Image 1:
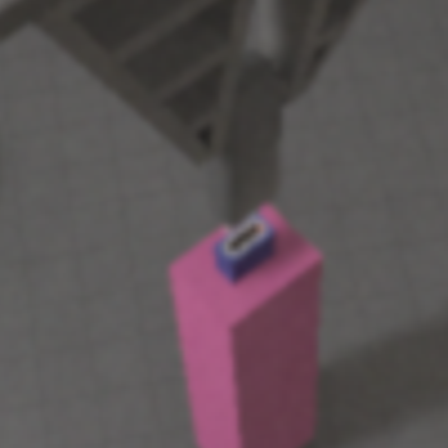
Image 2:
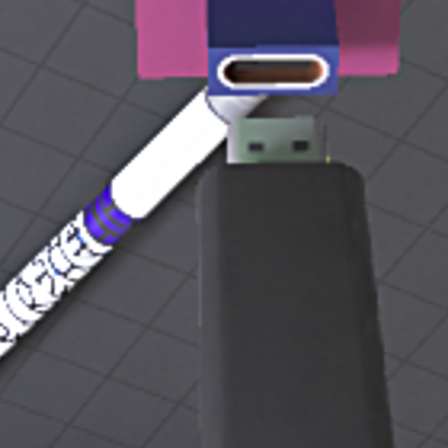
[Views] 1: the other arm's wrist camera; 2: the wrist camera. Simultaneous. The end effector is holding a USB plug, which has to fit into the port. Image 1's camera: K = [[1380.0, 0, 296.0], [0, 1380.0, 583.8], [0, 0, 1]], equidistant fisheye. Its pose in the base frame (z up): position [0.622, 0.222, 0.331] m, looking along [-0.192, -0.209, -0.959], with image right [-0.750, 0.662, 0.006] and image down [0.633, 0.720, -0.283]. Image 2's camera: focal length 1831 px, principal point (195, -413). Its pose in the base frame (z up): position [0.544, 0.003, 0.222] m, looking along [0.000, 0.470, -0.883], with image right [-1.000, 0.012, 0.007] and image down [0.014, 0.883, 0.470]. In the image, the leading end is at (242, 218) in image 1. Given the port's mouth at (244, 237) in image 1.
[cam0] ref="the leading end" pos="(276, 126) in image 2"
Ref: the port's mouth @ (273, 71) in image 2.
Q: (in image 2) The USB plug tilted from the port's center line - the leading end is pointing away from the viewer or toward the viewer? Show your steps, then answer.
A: Leading end at (276, 126)
20 mm back along its center line: (289, 332)
If it were straight, that would be at (288, 325)
The difference has a component of 7.8 px away from the viewer
At about 9.4 px/mm, that's 7.8 / 9.4 = 0.8 mm
Its rear end leans asin(0.8 / 20) = 2° that way, so its leading end points toward the viewer
Final answer: toward
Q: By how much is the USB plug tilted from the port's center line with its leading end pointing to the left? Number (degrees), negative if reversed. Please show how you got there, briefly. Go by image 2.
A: Leading end at (276, 126)
20 mm back along its center line: (289, 332)
If it were straight, that would be at (288, 325)
The difference has a component of 0.4 px to the right
At about 13.59 px/mm, that's 0.4 / 13.59 = 0.0 mm
Its rear end leans asin(0.0 / 20) = 0° that way
Final answer: 0
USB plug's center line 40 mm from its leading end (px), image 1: (243, 97)
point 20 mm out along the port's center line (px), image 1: (241, 180)
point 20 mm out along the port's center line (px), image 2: (284, 254)
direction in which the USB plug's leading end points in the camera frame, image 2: [-0.01, -0.51, 0.86]
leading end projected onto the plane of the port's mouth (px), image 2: (272, 69)
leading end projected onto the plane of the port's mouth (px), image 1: (243, 237)
